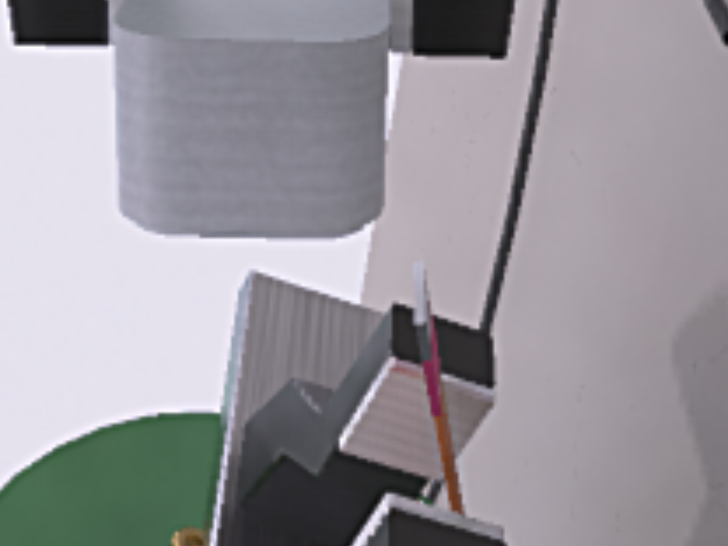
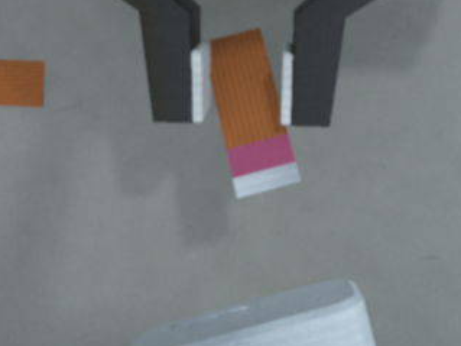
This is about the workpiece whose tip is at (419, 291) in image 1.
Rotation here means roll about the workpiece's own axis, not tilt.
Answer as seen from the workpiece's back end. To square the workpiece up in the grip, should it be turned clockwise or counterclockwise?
Counterclockwise
